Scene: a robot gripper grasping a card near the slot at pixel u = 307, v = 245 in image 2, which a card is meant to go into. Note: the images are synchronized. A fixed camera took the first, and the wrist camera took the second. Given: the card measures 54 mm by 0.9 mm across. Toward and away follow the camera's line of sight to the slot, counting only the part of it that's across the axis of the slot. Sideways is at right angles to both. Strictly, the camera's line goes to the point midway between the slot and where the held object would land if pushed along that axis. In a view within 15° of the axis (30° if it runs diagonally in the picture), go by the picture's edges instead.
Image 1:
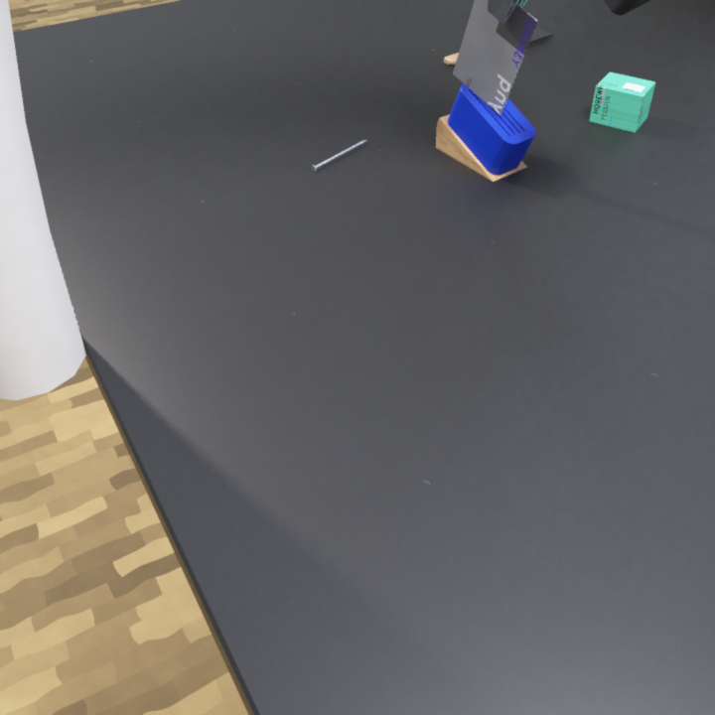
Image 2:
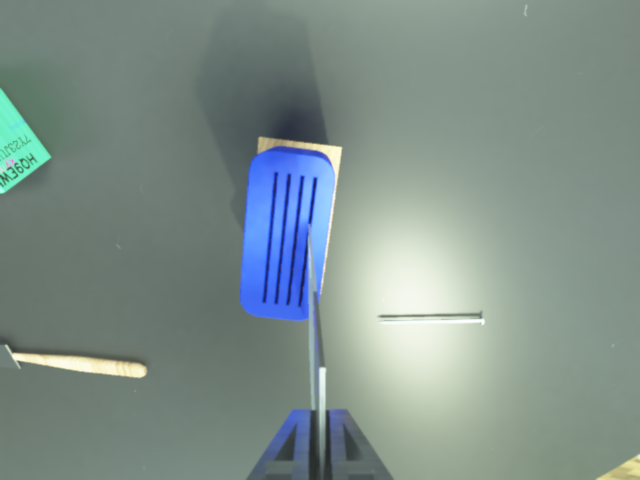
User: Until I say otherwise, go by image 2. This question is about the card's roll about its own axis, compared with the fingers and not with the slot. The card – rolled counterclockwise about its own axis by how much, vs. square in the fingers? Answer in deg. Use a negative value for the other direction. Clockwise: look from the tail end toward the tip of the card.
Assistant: 0
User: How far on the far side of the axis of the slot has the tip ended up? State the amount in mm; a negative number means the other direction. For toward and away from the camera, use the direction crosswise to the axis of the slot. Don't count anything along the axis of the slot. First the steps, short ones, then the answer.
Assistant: Image 2: tip at (309, 288), slot at (307, 245)
Image 1: tip at (476, 94), slot at (489, 112)
Let g be the gap along the axis, d the offset away from image 2's camera, and s the offset to the right in image 2
s ≈ 2.4 mm
In image 2 it looks 17.1 mm out along the axis: 0.3 g + 0.96 d - 0.03 s = 17.1
In image 1 it looks 8.2 mm out along the axis: 0.77 g + 0.33 d - 0.54 s = 8.2
Solving: g = 5.4 mm, d = 16.2 mm
So: 16.2
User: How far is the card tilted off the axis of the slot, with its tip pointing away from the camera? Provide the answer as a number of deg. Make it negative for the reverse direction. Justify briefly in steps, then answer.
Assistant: Tip at (309, 288)
50 mm back along its center line: (314, 368)
If it were straight, that would be at (305, 362)
The difference has a component of 5.7 px away from the camera
At about 3.16 px/mm, that's 5.7 / 3.16 = 1.8 mm
Its tail end leans asin(1.8 / 50) = 2° that way, so its tip points toward the camera
So: -2
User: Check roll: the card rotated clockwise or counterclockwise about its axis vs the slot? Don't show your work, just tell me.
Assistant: Counterclockwise
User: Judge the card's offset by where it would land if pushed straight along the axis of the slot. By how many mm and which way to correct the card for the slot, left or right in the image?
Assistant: 2.4 mm left
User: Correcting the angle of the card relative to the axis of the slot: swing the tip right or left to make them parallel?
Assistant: Right
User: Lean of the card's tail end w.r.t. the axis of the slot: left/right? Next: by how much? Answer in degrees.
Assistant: Right, 3°
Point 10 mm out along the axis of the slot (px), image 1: (494, 102)
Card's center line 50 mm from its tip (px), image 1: (494, 41)
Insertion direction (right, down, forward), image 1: [-0.21, 0.49, 0.85]
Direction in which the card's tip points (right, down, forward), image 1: [-0.15, 0.49, 0.86]
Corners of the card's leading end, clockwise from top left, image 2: (308, 227), (310, 227), (311, 344), (309, 344)
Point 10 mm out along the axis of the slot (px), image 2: (306, 253)
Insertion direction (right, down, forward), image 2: [0.00, -0.28, 0.96]
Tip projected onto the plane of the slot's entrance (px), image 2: (310, 283)
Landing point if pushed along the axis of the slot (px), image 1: (474, 99)
